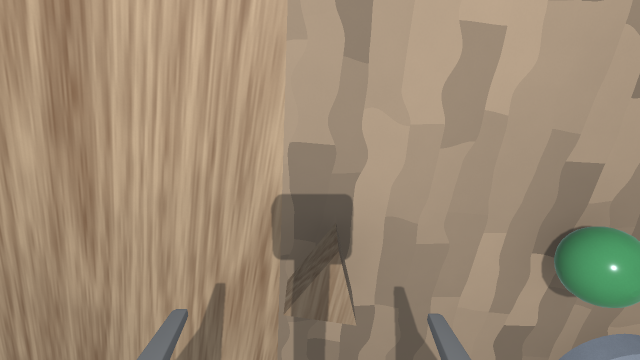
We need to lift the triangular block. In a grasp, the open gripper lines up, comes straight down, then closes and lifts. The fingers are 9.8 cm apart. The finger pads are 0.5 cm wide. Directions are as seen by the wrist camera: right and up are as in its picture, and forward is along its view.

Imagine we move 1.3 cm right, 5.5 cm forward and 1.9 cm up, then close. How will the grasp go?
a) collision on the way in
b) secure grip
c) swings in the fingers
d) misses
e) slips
b

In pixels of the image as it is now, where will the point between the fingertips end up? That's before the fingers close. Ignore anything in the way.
(334, 243)

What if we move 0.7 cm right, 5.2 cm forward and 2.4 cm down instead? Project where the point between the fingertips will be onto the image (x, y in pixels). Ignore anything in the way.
(323, 320)

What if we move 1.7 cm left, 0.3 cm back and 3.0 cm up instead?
(266, 241)

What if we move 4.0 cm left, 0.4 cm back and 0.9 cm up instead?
(207, 296)

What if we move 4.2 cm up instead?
(308, 213)

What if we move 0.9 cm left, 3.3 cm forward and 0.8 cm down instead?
(293, 304)

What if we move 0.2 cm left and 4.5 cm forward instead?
(307, 281)

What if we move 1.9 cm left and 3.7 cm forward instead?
(273, 286)
